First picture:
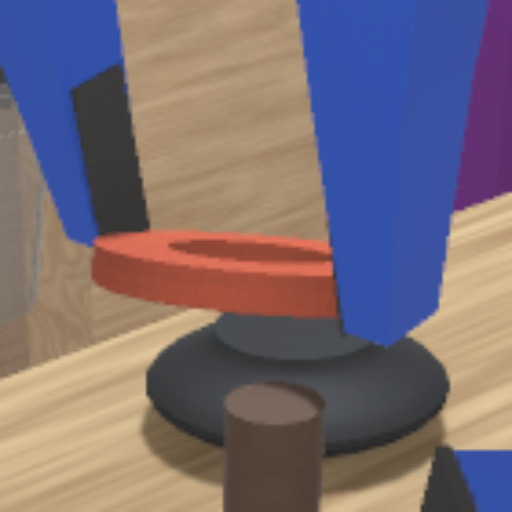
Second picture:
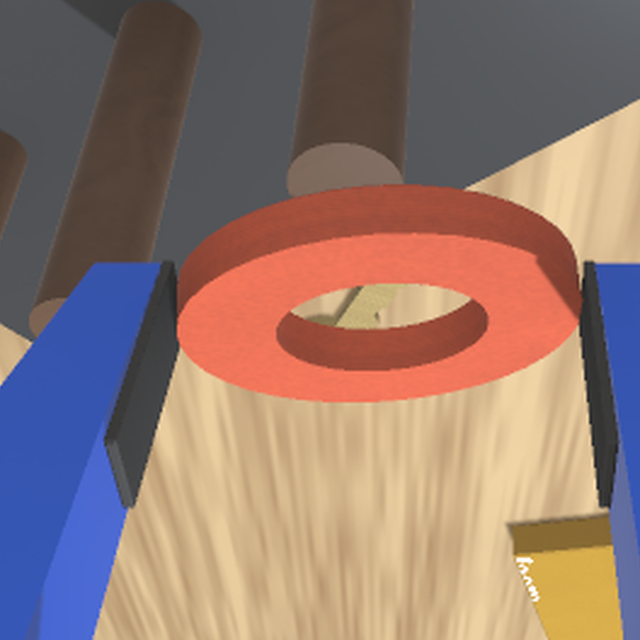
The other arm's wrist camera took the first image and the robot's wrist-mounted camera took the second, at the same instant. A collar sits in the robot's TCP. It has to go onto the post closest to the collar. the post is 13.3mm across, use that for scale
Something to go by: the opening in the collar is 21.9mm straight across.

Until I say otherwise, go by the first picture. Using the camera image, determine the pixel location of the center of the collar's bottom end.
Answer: (246,290)
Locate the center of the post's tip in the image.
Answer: (274,402)
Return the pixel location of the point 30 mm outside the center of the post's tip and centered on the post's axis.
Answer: (280,190)
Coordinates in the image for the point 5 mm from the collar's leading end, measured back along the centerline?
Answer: (251,252)
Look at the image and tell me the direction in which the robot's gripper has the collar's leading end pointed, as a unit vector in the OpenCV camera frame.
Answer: [-0.05, 0.96, 0.27]
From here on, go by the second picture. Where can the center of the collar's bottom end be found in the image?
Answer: (380,285)
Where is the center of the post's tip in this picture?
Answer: (345,185)
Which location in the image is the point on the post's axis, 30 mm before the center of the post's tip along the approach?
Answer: (323,405)
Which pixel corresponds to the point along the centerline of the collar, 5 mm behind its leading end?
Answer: (383,329)
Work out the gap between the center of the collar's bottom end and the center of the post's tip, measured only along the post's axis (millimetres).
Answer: 15.2 mm
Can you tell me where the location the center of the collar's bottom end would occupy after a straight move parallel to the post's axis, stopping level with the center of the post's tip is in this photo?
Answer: (387,182)
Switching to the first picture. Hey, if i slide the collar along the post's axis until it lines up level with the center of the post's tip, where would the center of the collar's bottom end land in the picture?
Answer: (245,393)
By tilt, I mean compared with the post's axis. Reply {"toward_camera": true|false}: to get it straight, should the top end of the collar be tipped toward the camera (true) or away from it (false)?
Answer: {"toward_camera": true}
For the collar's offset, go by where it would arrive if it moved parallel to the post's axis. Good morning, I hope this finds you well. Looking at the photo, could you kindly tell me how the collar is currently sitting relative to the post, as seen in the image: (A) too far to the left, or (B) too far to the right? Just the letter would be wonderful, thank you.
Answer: A
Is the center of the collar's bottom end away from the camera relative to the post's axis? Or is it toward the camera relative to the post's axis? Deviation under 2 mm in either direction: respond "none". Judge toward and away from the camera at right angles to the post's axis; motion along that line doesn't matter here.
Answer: away
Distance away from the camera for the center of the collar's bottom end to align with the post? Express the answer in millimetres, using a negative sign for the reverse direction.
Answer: -2.8
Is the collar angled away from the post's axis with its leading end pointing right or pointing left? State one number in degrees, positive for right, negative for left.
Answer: -5
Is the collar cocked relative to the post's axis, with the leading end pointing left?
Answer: yes
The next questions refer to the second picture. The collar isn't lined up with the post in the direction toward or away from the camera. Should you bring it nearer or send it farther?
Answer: Farther
